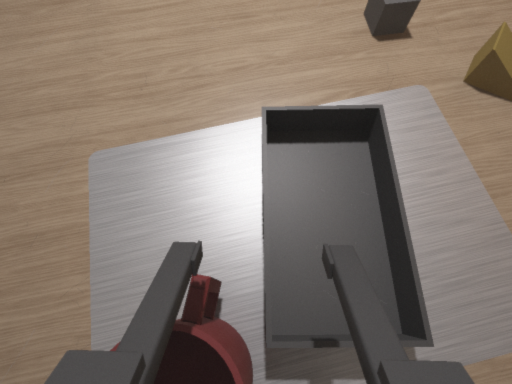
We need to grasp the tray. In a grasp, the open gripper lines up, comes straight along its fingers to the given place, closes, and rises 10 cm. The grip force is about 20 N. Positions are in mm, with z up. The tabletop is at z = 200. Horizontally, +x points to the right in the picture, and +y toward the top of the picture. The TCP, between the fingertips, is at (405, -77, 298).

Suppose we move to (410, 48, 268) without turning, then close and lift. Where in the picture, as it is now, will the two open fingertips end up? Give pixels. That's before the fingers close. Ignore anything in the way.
(226, 101) and (307, 101)

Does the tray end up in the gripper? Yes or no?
No

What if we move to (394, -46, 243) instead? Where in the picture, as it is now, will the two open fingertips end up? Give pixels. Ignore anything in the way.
(205, 220) and (290, 222)

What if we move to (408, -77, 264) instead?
(217, 257) and (316, 259)

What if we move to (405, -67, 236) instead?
(219, 249) and (304, 250)

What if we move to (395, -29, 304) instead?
(191, 165) and (301, 167)
